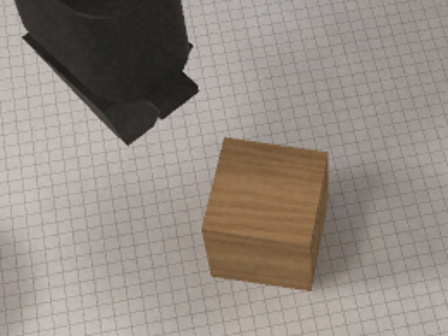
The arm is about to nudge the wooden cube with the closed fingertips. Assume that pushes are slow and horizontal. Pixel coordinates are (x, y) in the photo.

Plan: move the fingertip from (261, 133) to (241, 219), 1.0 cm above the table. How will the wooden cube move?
It slides, and turns counterclockwise by about 45° (seen from above).
